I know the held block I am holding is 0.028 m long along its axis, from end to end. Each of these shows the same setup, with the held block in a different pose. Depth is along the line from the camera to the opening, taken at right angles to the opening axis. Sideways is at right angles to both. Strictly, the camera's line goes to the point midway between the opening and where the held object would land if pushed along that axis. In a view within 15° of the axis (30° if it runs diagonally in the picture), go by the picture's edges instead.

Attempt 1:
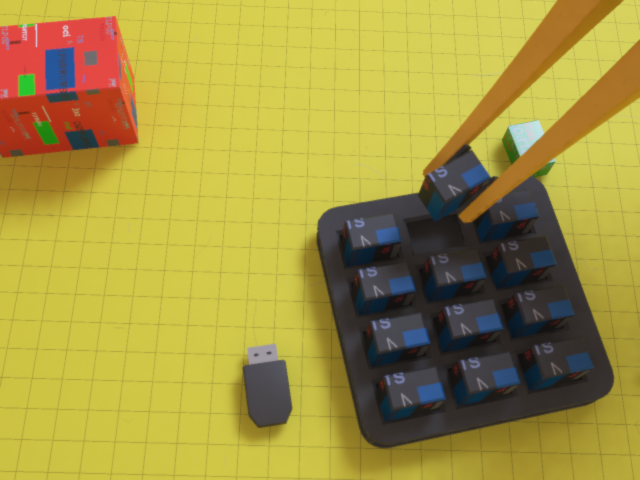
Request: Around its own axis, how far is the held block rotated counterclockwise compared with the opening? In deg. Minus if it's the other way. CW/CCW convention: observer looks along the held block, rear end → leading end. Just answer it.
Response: 18

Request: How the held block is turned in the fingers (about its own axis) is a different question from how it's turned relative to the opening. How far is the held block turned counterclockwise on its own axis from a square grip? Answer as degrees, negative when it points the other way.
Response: -6

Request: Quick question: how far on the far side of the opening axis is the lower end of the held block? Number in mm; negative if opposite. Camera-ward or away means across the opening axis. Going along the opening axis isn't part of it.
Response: 6.7
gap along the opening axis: 26.2 mm

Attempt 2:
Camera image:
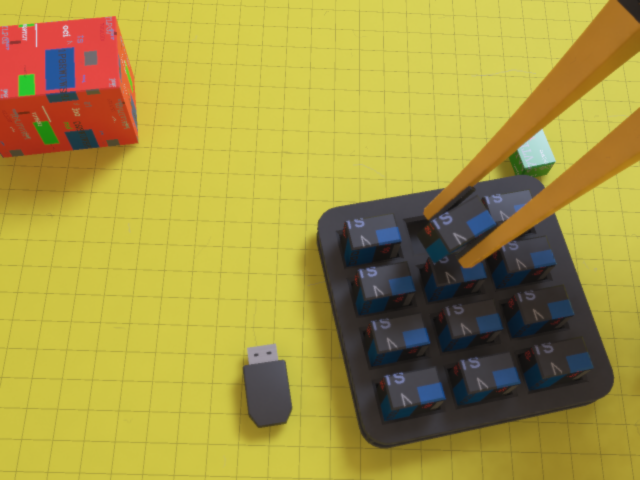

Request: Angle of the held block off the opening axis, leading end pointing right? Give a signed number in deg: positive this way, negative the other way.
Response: -8

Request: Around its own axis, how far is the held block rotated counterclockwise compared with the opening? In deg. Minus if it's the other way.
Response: 20

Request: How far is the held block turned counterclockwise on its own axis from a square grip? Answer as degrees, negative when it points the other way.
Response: 0

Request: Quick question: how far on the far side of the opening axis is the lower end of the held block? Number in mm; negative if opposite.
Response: -14.5
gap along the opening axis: 29.8 mm

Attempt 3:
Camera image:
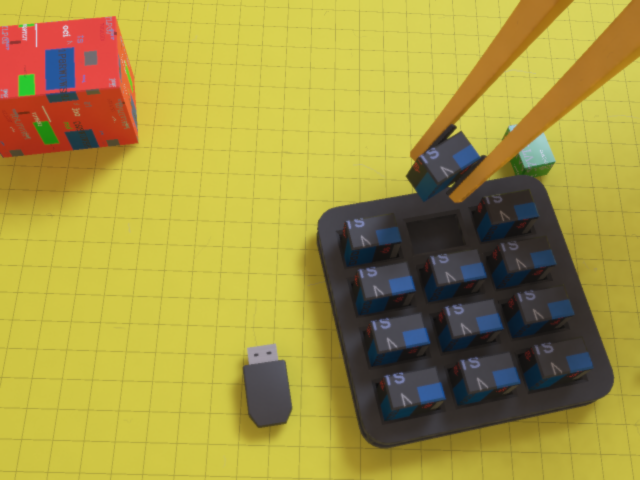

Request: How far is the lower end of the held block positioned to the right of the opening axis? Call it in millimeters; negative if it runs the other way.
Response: -11.4

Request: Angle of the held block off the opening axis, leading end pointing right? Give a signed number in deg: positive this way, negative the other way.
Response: -7

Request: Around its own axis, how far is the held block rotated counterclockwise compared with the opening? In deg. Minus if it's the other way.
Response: 22

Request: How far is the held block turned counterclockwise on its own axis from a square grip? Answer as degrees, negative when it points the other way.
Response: -6

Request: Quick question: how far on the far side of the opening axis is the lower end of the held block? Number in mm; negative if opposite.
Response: 13.7
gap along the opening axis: 27.2 mm

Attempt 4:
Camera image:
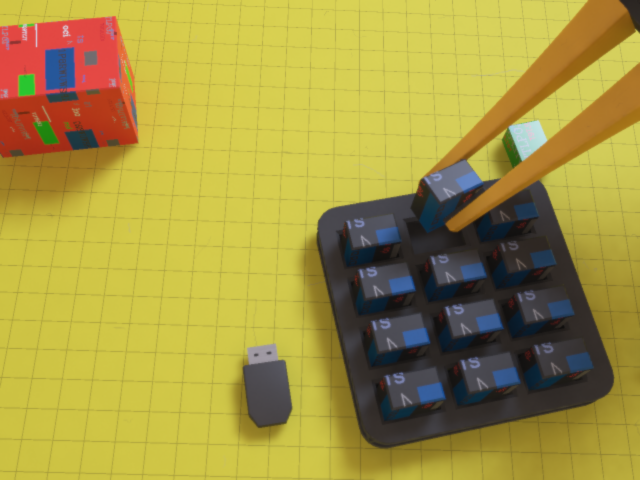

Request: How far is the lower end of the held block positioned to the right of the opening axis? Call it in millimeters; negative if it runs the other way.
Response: -2.9

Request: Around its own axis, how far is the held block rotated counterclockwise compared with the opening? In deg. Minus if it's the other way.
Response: 17

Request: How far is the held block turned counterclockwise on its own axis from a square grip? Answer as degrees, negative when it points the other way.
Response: 0

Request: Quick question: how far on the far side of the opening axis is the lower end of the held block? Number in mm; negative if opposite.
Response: 2.3
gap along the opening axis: 17.7 mm

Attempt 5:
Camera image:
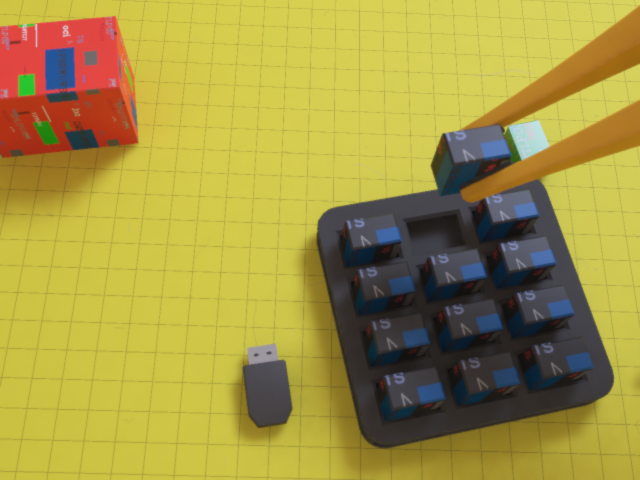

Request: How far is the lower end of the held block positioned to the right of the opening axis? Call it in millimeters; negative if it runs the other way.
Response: 0.0

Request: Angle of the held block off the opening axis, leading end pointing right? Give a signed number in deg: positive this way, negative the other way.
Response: 0

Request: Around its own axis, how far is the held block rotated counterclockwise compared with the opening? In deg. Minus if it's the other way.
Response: 0

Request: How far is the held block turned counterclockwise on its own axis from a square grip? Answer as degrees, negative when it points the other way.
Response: 0

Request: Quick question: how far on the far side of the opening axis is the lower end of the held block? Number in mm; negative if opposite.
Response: 0.0
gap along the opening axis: 59.2 mm

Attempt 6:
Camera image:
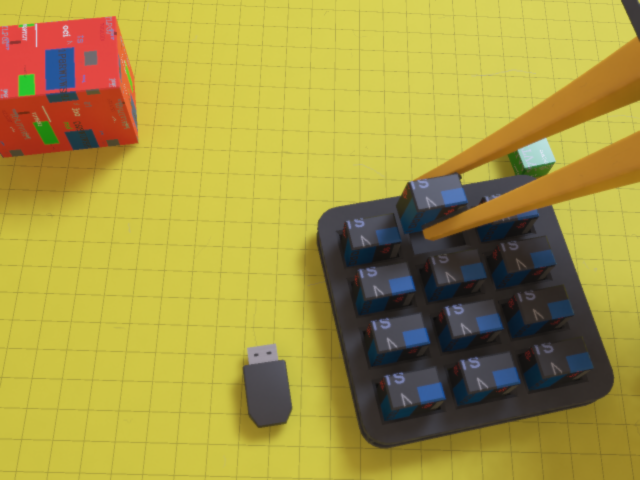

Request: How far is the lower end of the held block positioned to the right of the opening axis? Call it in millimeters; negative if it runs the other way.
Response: -9.1

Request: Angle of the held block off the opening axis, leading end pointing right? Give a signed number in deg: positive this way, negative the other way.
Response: -4

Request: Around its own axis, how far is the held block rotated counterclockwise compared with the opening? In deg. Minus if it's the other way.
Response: 2

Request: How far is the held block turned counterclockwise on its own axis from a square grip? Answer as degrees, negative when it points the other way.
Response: 0
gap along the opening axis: 15.3 mm

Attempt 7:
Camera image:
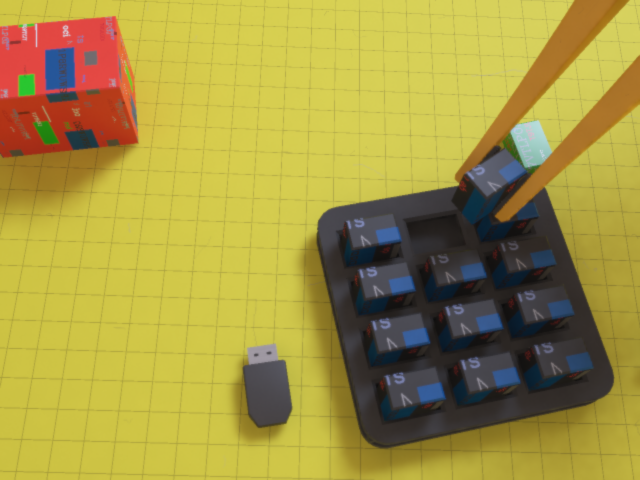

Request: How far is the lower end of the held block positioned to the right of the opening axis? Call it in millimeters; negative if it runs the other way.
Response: 12.2

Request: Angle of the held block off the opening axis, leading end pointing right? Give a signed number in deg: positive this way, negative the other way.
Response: 0

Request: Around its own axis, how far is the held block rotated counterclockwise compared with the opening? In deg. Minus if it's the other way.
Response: 24

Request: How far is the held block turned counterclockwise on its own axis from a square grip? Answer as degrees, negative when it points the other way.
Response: -7

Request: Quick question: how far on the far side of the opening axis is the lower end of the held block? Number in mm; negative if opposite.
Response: 12.7
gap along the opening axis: 25.7 mm
